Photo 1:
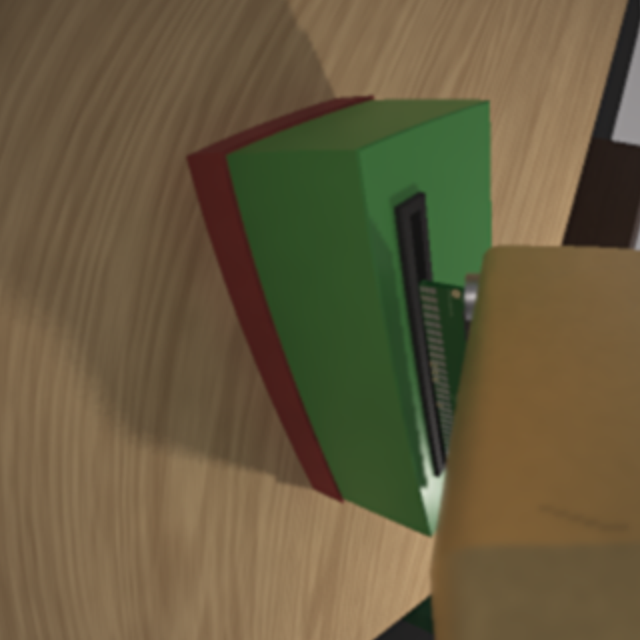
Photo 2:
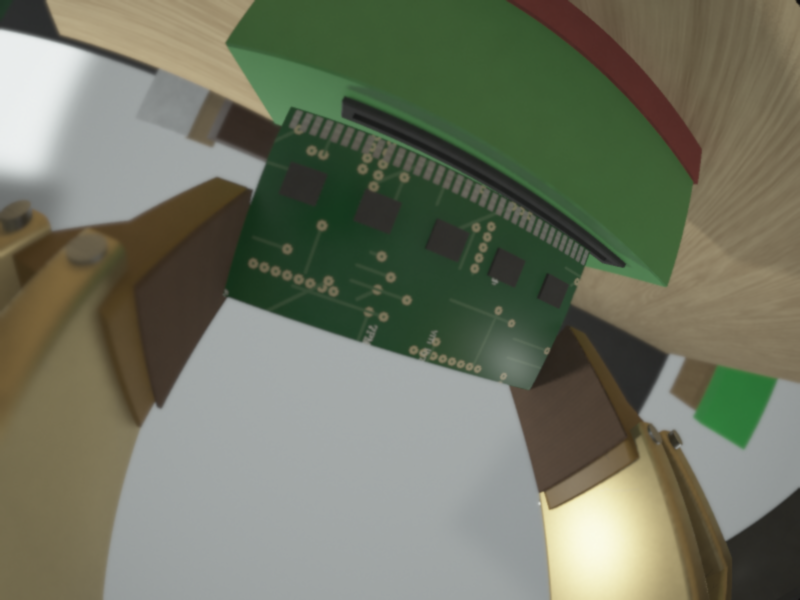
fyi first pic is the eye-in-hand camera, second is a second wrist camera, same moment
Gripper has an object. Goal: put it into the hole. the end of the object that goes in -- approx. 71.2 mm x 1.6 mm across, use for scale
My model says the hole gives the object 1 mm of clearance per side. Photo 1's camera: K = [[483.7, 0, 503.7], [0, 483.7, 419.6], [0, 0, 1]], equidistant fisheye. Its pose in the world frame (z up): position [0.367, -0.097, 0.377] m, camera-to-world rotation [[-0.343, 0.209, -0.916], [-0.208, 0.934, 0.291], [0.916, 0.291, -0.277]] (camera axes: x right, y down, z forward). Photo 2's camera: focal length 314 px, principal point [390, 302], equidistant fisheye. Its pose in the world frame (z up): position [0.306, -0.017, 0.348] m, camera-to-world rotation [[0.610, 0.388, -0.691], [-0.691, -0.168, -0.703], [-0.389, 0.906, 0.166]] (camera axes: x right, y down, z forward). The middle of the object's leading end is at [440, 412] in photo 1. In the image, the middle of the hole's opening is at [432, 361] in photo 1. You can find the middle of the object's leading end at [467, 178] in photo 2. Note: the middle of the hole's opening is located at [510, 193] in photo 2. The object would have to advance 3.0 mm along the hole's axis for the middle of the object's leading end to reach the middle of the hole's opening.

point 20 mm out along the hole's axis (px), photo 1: [512, 384]
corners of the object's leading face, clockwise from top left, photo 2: [298, 108], [587, 248], [582, 247], [299, 110]
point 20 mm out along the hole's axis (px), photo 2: [475, 277]
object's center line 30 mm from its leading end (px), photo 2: [410, 321]
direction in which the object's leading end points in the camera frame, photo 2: [0.36, -0.92, -0.17]
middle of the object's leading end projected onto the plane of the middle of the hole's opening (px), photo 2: [472, 164]
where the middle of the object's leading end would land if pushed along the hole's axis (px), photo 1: [429, 408]
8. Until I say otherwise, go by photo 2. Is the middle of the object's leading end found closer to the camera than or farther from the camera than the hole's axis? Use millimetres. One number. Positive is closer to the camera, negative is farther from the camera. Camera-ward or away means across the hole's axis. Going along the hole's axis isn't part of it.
8.1
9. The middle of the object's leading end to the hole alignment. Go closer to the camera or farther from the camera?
farther
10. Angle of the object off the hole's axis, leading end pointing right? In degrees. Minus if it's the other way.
-1
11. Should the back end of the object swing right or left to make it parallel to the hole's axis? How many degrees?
left, 1 deg
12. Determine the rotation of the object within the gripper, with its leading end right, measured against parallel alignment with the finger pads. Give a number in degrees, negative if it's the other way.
-2
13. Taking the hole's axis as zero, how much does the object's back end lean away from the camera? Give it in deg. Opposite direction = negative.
1
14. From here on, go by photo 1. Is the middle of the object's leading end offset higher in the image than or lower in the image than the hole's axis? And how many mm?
lower, 10.8 mm
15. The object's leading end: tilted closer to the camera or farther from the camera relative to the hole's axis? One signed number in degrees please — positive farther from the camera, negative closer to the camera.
1
